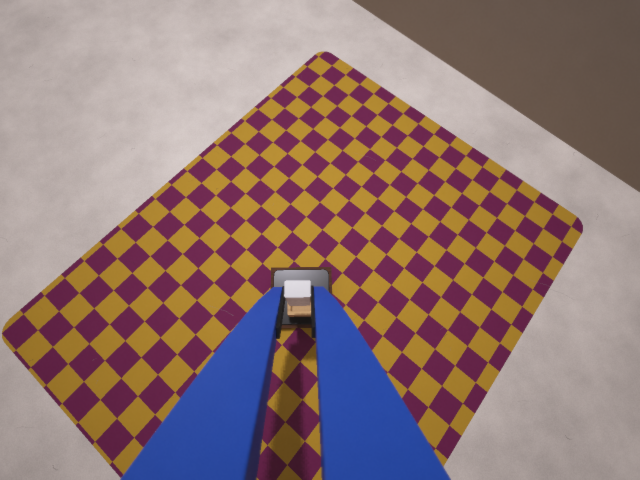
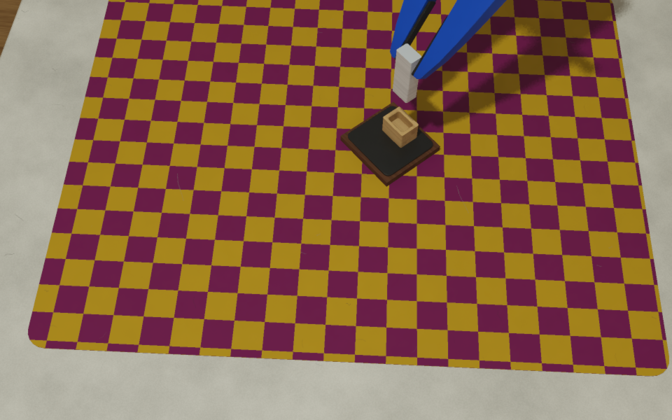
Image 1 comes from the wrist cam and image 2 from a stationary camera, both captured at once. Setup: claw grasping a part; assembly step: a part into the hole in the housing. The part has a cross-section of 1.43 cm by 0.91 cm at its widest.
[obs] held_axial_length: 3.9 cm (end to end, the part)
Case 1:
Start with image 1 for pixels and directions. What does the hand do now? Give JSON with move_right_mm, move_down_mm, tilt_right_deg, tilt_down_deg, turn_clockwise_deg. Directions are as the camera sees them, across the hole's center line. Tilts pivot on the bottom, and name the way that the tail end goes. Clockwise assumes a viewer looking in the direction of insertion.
{"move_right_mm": 0.3, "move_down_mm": 0.0, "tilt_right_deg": 0, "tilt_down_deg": 0, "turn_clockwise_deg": 0}

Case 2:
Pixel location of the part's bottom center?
(299, 298)

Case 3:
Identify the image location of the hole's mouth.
(301, 304)

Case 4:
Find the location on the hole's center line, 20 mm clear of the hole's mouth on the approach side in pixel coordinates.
(300, 300)

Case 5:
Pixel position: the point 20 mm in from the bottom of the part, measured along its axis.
(298, 294)

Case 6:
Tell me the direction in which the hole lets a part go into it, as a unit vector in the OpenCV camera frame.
[-0.03, 0.32, 0.95]

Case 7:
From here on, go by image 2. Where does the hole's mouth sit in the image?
(400, 121)

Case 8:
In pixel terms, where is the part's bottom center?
(404, 93)

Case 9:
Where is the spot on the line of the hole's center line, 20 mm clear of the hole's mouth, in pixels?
(402, 102)

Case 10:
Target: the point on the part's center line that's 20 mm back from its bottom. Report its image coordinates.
(406, 73)

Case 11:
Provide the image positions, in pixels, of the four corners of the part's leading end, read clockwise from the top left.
(391, 90), (402, 83), (416, 96), (406, 103)

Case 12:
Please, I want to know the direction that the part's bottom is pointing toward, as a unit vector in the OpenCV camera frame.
[-0.01, 0.52, 0.85]

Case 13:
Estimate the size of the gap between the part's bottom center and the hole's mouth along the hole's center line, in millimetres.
30.5

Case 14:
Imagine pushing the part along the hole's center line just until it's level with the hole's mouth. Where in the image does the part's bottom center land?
(401, 121)

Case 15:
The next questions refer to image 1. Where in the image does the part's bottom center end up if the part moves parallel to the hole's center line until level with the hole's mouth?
(300, 304)
